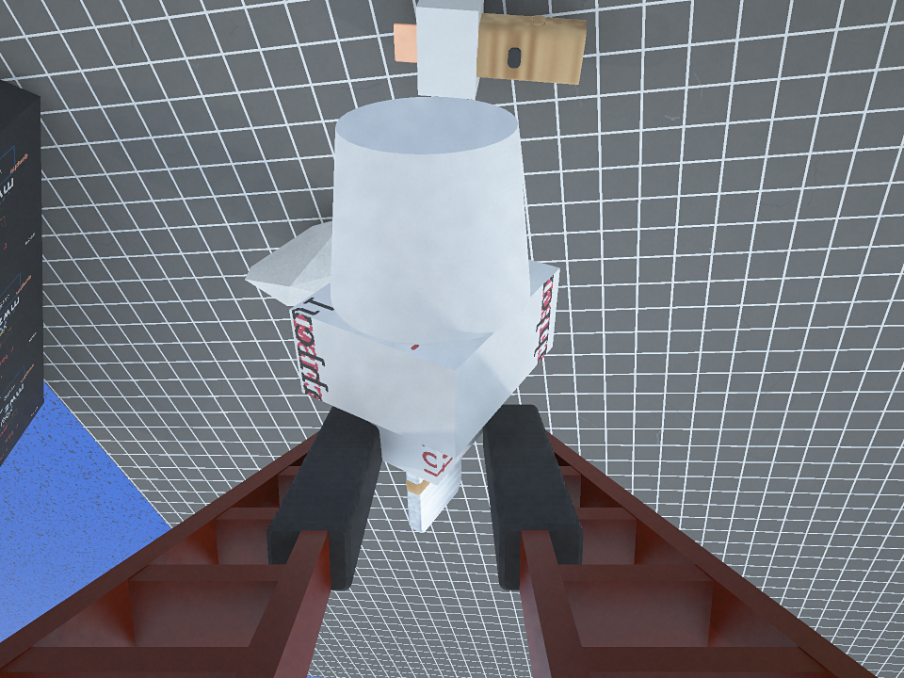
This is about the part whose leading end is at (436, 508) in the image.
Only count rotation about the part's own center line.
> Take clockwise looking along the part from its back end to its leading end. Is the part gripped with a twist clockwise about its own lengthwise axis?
Yes
